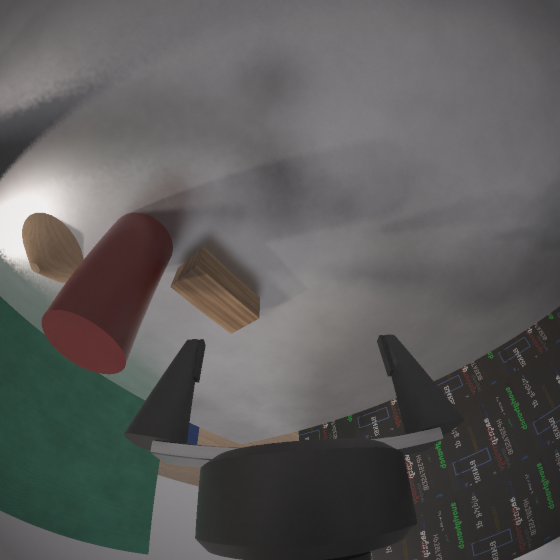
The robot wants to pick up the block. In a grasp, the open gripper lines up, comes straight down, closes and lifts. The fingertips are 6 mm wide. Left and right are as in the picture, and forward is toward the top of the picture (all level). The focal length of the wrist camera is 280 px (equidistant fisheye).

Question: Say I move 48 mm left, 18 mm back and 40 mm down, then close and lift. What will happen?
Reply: The fingers miss it, and close on air.

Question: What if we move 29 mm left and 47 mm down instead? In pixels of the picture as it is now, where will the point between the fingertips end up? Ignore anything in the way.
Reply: (243, 283)

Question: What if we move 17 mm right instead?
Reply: (325, 340)
